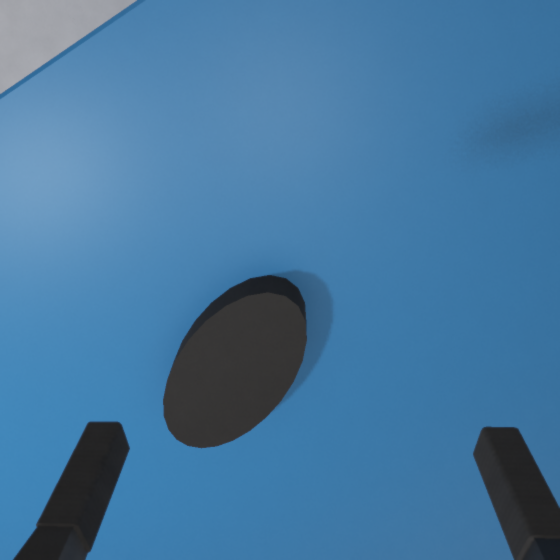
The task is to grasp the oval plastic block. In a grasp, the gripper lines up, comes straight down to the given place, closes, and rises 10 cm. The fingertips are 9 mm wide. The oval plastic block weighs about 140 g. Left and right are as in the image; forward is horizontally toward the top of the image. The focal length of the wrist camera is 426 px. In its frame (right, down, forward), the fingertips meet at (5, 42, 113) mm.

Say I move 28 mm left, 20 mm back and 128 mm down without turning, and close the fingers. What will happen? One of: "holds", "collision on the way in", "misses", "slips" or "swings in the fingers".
misses
